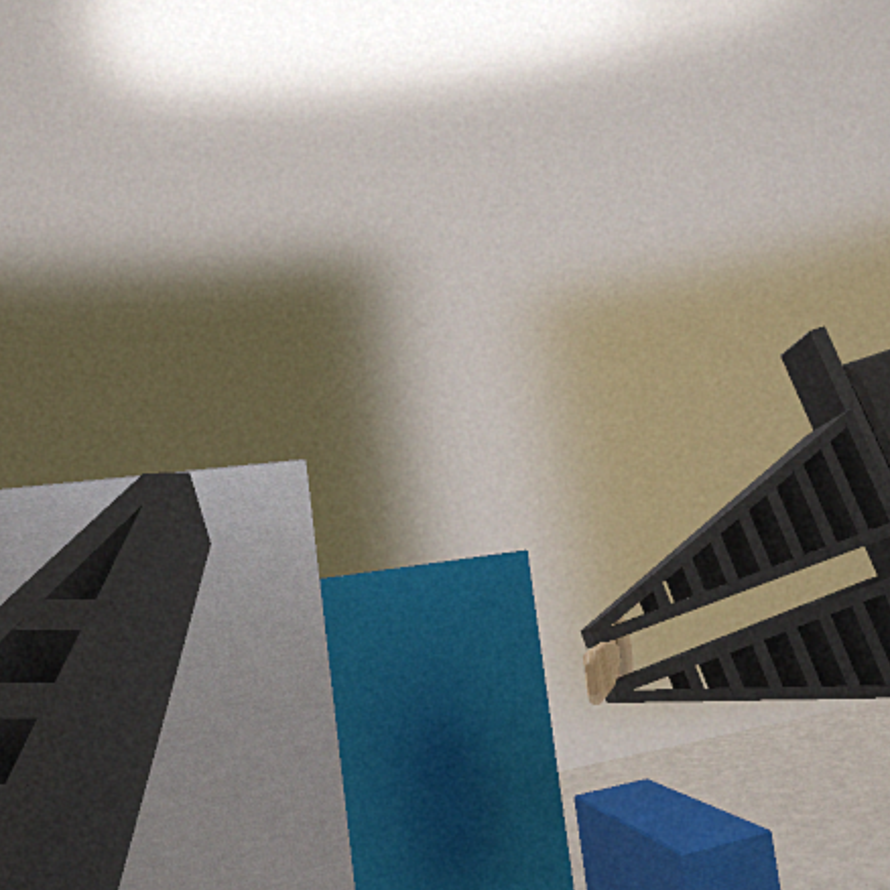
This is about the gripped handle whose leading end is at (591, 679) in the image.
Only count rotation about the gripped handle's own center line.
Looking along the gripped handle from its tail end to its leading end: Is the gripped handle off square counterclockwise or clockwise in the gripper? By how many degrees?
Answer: Counterclockwise, 13 deg
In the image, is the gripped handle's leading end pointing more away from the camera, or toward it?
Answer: Toward
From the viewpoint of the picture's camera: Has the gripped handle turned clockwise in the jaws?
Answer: Yes
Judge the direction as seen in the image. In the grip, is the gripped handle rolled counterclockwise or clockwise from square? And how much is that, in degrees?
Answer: Clockwise, 13 deg
